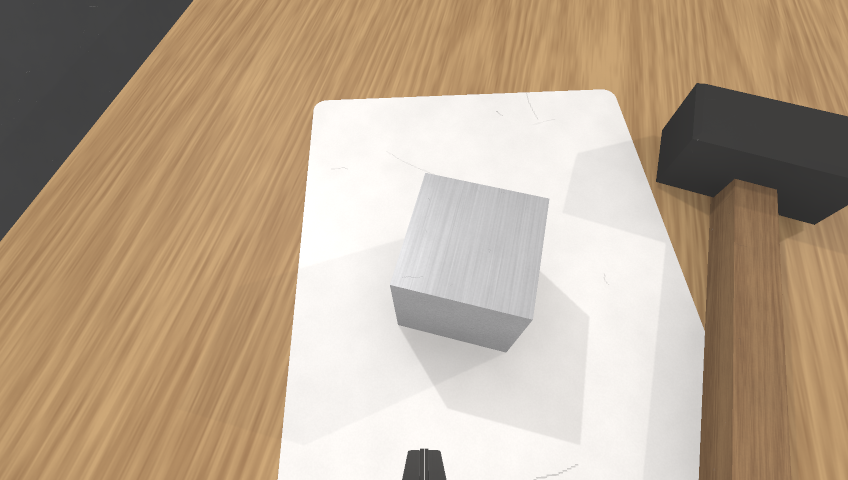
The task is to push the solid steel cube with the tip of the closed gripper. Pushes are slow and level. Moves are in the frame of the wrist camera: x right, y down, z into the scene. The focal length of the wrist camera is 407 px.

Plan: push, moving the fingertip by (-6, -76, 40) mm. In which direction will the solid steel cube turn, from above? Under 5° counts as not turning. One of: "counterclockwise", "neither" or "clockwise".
clockwise

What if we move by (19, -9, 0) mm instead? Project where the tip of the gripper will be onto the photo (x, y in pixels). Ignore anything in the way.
(473, 434)

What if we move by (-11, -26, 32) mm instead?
(400, 365)

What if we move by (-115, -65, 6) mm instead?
(137, 286)
